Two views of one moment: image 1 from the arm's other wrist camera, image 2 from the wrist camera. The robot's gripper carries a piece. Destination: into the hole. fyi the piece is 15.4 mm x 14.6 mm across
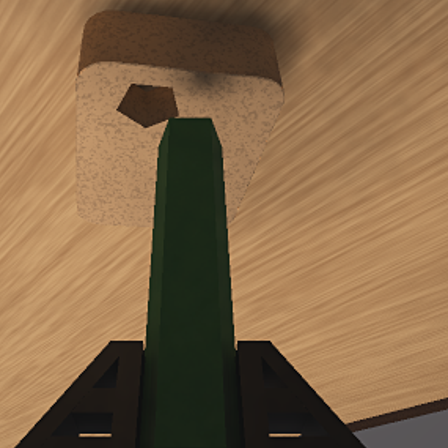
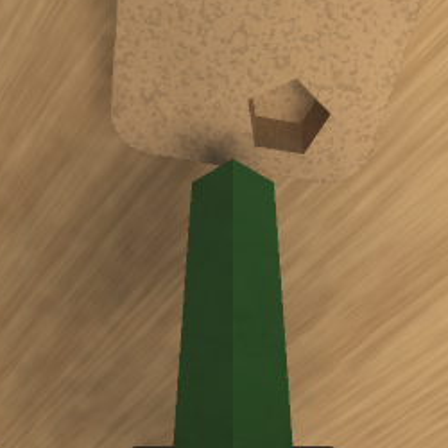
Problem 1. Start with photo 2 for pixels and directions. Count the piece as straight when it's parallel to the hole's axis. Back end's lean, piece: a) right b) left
a
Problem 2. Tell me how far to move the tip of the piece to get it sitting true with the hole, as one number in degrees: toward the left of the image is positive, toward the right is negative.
-2°
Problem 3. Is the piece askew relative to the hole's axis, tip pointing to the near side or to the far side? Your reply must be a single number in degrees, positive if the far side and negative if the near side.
-8
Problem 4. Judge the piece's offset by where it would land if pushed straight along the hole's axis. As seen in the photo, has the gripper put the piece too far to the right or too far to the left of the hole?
It has put it too far to the left.
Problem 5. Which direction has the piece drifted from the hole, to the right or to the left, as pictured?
It has drifted to the left.
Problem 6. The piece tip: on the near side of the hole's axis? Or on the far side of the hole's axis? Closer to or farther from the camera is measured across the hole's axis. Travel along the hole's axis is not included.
Far side
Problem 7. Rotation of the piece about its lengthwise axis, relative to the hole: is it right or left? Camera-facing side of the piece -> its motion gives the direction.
Left
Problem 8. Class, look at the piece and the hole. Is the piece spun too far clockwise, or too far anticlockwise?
anticlockwise
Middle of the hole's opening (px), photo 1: [149, 105]
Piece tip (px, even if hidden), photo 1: [190, 136]
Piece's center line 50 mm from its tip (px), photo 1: [190, 329]
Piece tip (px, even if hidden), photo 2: [232, 189]
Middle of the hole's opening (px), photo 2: [286, 119]
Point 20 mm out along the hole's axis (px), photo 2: [289, 169]
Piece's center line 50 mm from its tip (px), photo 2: [232, 430]
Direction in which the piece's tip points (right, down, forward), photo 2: [0.00, -0.70, 0.72]
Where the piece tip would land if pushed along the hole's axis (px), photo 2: [236, 146]
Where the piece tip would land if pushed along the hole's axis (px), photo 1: [187, 86]
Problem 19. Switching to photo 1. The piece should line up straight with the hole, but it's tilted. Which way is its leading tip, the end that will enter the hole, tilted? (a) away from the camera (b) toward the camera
a
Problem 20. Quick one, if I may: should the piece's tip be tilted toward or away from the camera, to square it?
Toward
